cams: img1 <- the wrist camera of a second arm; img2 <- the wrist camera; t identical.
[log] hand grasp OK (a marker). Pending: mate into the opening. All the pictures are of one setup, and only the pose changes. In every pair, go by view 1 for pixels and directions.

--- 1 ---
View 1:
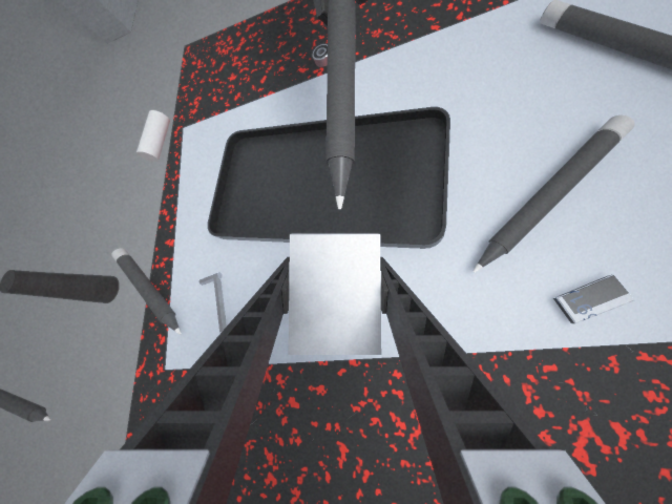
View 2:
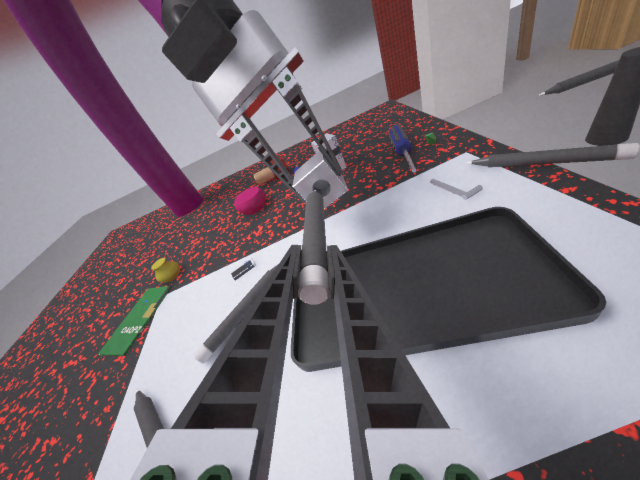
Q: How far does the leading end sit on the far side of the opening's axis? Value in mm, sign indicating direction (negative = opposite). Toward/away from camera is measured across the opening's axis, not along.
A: -6
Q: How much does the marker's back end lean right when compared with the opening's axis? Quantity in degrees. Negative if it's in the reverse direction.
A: 1
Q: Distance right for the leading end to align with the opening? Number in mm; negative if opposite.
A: -3
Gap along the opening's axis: 13 mm

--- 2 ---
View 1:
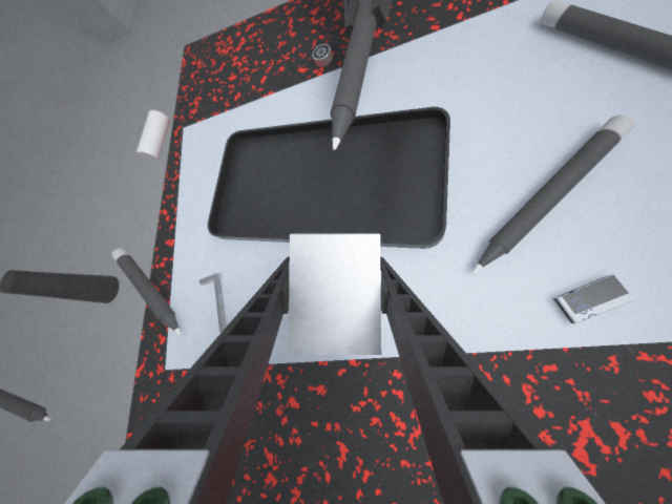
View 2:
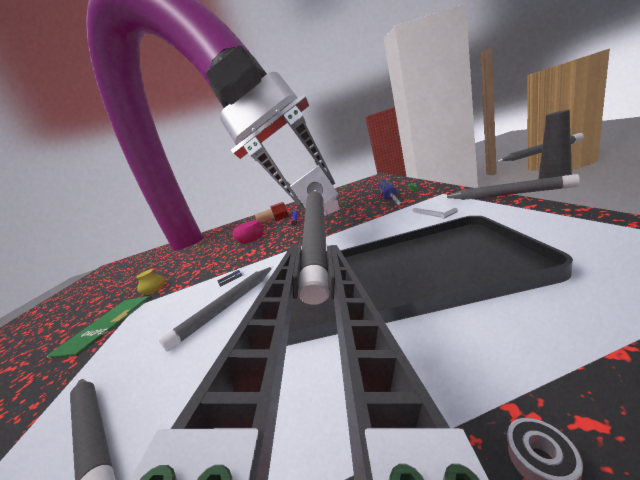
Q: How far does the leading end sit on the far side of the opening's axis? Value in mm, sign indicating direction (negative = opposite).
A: 0
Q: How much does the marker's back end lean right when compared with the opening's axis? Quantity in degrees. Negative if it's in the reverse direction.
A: 11
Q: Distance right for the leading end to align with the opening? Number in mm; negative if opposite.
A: 0
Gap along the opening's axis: 43 mm

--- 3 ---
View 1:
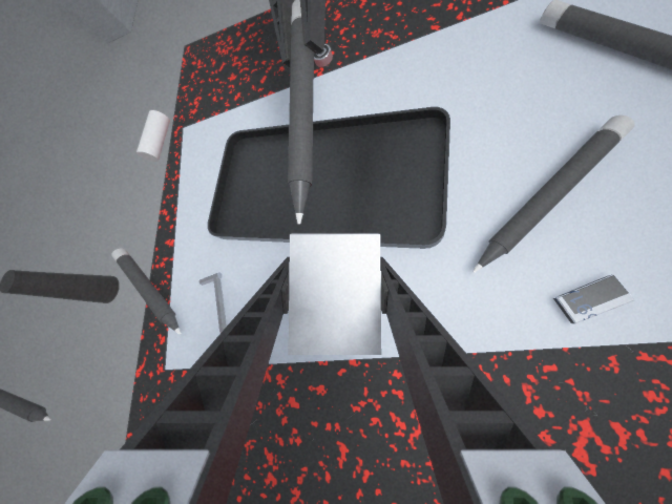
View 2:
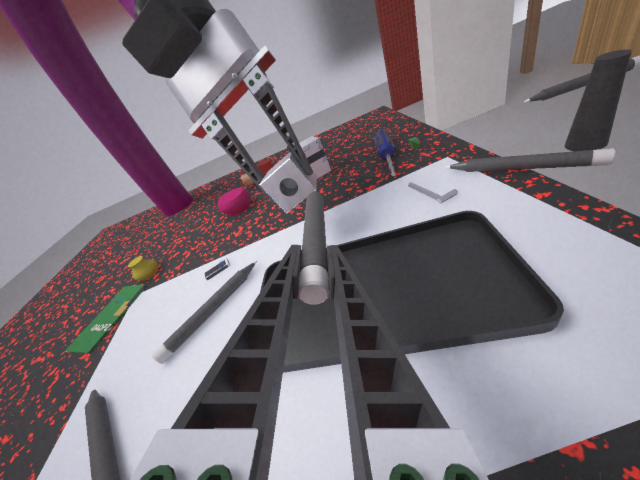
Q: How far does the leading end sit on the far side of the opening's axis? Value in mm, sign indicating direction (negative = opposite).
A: 16
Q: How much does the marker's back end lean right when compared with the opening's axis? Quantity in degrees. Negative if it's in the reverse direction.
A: 0
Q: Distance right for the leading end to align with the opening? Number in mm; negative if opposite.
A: 17
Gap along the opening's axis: 10 mm

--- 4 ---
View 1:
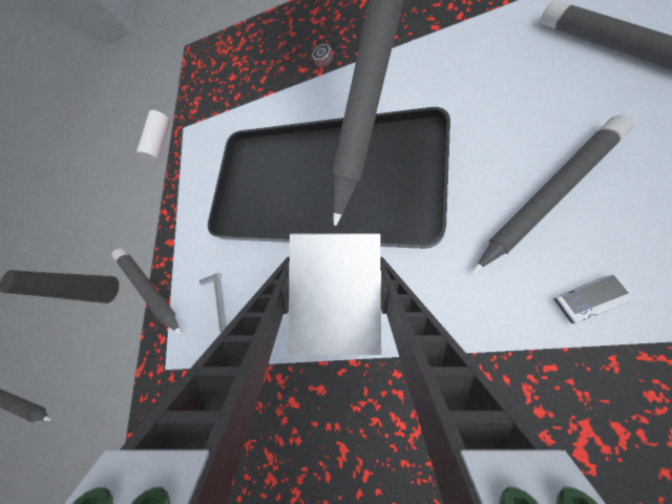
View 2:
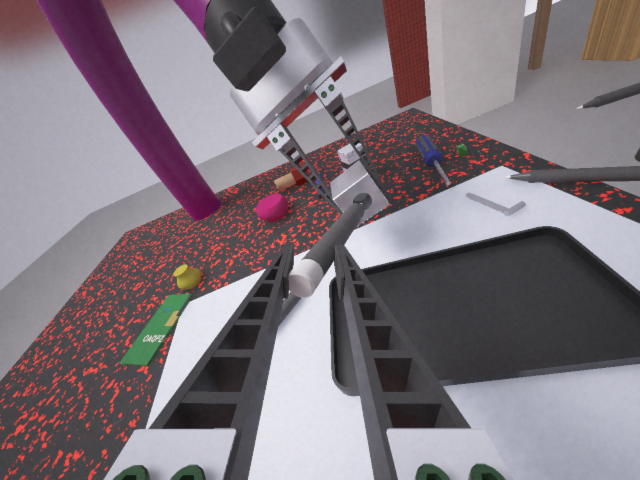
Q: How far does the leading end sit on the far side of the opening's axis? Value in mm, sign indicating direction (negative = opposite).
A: -2
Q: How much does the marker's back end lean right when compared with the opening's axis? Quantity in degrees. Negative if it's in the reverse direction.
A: 13
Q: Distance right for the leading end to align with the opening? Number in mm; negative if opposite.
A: -1
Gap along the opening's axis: 6 mm
